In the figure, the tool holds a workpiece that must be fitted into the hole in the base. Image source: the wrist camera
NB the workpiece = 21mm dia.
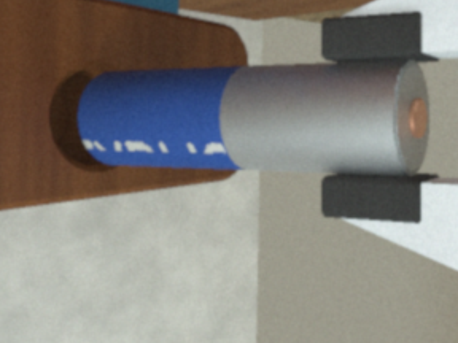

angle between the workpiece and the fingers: 0 degrees
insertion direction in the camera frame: [-0.89, -0.05, 0.46]
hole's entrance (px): (100,117)
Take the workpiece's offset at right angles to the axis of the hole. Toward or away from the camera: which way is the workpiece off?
Away from the camera
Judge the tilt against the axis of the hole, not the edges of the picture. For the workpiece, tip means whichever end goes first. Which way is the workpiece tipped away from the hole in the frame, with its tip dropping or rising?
dropping
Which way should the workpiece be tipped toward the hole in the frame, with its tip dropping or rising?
rising
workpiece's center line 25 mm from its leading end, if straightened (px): (200,121)
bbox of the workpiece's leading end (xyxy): [76, 71, 148, 164]
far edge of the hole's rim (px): (139,118)
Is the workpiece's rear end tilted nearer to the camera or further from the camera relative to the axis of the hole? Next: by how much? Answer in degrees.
further, 5 degrees
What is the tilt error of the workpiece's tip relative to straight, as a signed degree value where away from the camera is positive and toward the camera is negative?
-5°
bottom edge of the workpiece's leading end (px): (114,164)
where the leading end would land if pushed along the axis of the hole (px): (108,117)
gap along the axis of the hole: 2.2 mm
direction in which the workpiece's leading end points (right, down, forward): [-0.93, -0.01, 0.38]
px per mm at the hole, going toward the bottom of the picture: 4.5
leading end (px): (115,118)
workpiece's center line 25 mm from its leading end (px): (207,118)
